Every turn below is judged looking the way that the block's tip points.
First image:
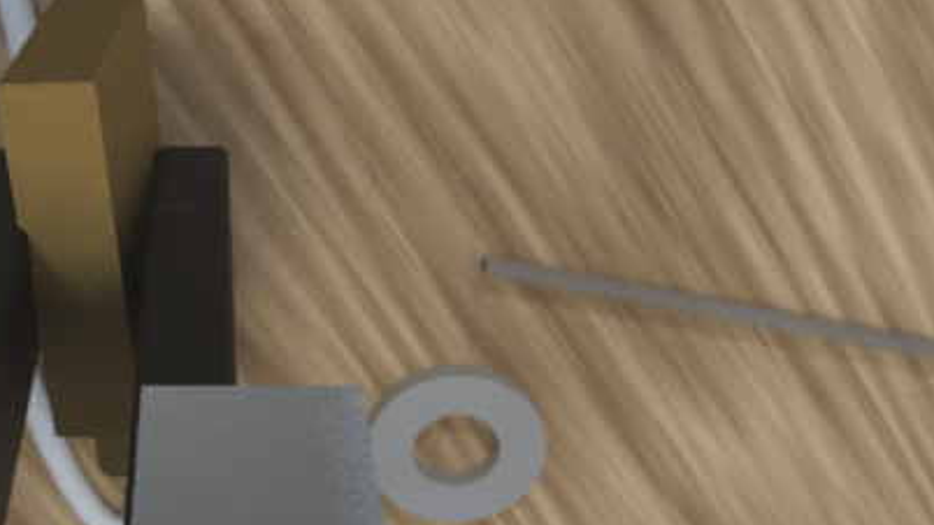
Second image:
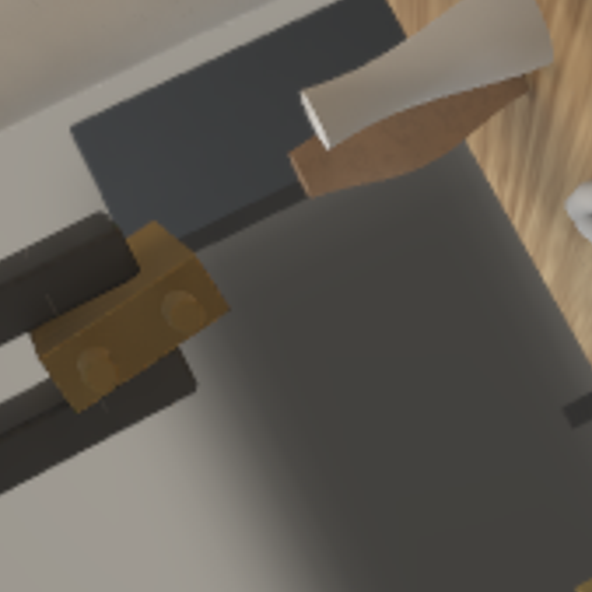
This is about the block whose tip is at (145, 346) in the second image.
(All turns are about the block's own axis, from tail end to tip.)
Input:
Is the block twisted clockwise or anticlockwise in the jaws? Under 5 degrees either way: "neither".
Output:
clockwise
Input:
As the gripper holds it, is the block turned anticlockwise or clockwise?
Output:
clockwise
